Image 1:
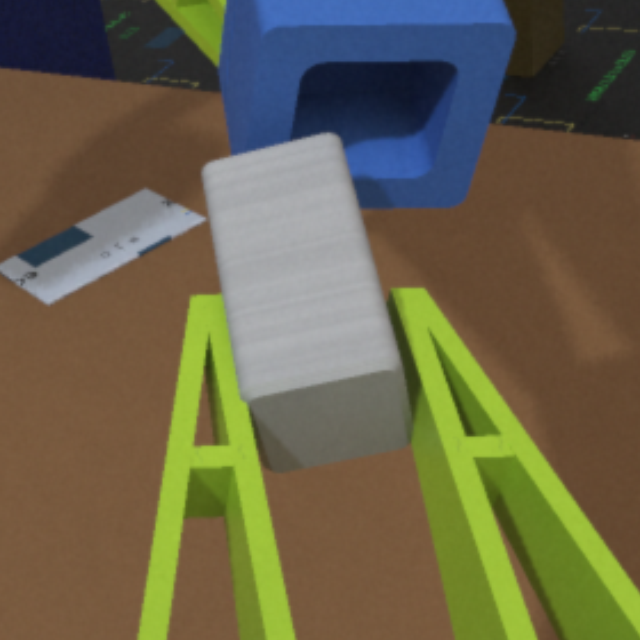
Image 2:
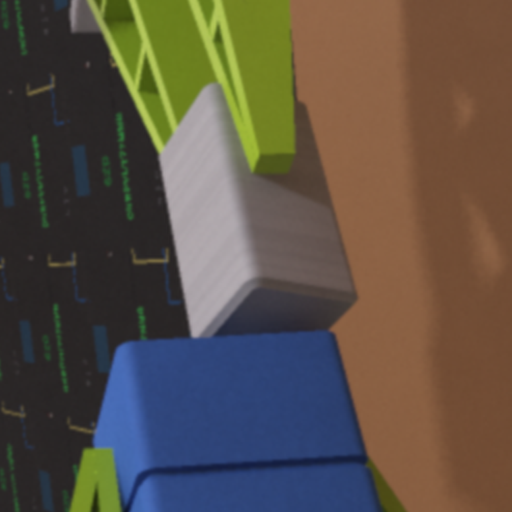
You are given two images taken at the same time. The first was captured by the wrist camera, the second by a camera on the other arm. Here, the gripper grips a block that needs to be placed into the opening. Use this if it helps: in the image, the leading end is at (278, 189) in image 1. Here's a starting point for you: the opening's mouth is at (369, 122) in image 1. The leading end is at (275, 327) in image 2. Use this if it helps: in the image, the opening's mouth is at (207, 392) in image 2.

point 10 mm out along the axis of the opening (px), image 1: (386, 188)
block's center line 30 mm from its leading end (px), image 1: (329, 417)
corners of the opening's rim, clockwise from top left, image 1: (303, 62), (463, 60), (430, 178), (282, 180)
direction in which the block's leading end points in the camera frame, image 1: [-0.04, -0.75, 0.65]
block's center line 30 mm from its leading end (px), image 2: (231, 133)
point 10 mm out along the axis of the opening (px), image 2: (193, 322)
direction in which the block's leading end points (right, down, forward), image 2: [0.07, 0.87, -0.49]
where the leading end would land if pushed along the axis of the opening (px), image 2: (280, 349)
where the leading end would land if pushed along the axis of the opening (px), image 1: (275, 170)
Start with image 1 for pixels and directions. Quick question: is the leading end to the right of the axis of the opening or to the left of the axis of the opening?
left
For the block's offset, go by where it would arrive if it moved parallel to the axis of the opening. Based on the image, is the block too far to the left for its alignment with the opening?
Yes
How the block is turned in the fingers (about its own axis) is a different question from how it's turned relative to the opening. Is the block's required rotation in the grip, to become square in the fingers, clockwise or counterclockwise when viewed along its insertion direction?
Clockwise
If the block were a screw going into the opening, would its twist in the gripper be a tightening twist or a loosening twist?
It would be a loosening twist of 17 degrees.
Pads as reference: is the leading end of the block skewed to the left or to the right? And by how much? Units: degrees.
0°
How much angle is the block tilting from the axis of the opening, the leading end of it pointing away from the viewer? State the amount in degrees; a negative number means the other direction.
-2
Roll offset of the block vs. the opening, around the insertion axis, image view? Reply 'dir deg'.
ccw 17
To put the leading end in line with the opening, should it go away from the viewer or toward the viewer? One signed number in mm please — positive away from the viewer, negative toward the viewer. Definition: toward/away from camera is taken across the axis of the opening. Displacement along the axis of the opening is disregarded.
-3.6
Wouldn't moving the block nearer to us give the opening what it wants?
Yes
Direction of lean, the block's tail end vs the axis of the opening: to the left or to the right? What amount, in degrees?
right, 1°
